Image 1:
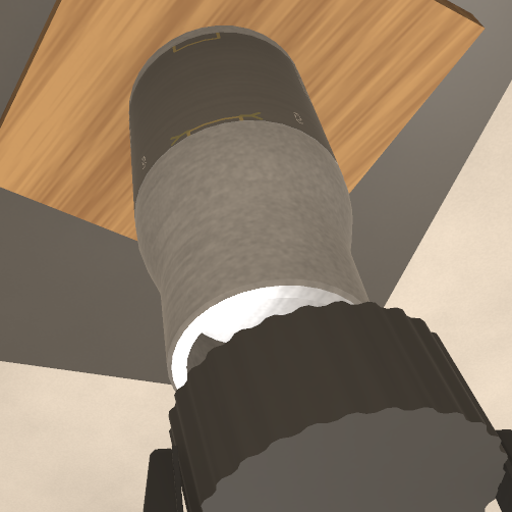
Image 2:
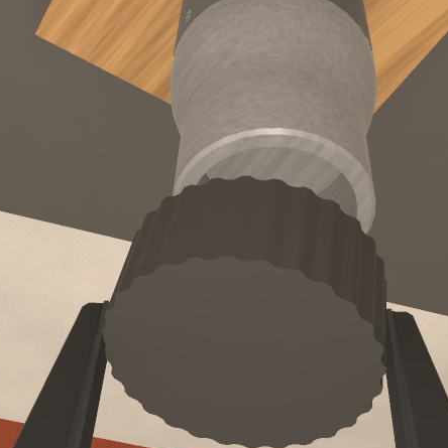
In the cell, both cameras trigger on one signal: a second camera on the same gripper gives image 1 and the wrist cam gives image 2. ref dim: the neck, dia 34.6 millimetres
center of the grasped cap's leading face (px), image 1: x=307, y=403
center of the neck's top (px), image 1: x=274, y=363
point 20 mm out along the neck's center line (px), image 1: x=298, y=466
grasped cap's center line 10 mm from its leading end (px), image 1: x=330, y=460
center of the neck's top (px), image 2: x=273, y=213
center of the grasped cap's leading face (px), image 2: x=256, y=279
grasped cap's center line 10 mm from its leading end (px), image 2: x=247, y=324
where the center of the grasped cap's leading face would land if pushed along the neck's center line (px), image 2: x=257, y=229
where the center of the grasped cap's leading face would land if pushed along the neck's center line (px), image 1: x=292, y=345
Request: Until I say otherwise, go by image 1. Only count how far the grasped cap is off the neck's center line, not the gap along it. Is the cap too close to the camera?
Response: Yes.
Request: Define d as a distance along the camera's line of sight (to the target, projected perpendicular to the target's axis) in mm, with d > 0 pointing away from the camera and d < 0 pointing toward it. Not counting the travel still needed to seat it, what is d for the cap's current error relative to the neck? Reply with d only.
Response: -3.2
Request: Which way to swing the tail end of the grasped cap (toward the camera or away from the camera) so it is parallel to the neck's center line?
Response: toward
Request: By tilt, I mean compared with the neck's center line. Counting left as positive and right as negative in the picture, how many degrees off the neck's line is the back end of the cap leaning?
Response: -6°
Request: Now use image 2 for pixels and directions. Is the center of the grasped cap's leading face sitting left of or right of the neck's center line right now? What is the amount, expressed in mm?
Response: 2.8 mm left
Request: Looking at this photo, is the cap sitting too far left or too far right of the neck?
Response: It's sitting too far left.
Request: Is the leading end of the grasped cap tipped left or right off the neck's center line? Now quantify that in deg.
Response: 7° right
